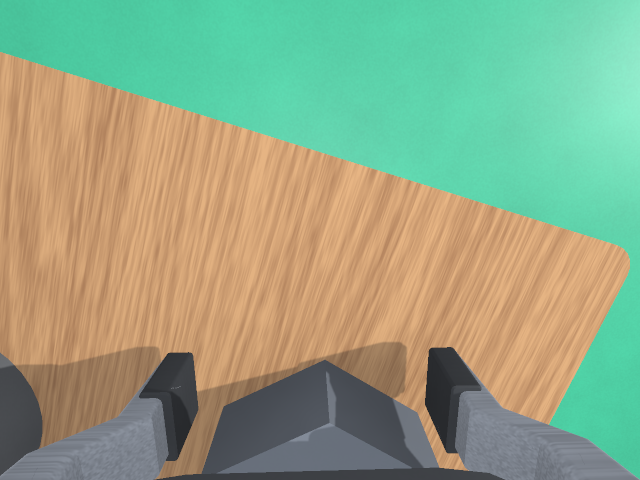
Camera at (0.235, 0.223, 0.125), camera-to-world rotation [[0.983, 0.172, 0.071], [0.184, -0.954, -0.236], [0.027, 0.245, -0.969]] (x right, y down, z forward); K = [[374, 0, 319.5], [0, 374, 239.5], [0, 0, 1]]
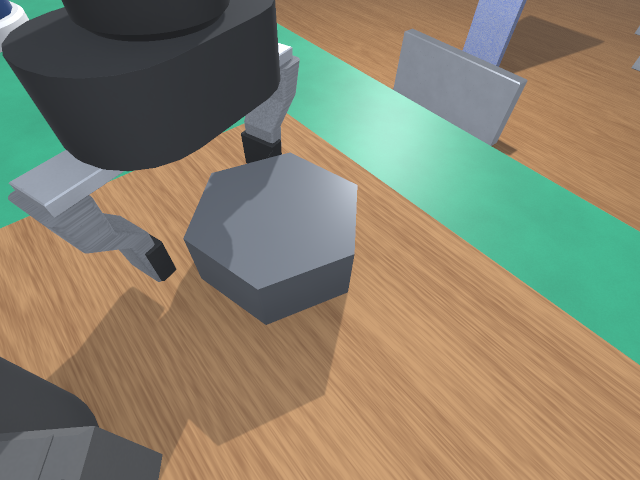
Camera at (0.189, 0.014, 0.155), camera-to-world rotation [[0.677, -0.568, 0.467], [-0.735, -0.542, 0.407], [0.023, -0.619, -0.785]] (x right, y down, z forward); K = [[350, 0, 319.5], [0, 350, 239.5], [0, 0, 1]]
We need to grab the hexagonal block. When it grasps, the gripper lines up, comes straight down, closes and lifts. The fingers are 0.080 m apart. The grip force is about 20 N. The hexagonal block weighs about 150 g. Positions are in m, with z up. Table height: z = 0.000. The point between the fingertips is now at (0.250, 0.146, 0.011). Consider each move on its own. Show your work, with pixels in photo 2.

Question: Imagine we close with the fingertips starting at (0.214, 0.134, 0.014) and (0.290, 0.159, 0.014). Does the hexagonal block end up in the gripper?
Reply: Open fingertips: (167, 256) and (253, 161)
Their height above the table: 0.014 m
Way in: clear.
The fingers overlap it by 0.019 m from their tips.
They meet a corner or a slope.
That's too steep for friction to hold.
Answer: No.

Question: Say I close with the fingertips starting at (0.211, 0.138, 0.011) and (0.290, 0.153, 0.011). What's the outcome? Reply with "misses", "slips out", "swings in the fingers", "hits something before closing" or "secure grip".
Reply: Open fingertips: (160, 258) and (260, 169)
Their height above the table: 0.011 m
Way in: clear.
The fingers overlap it by 0.022 m from their tips.
They meet a corner or a slope.
That's too steep for friction to hold.
Answer: slips out
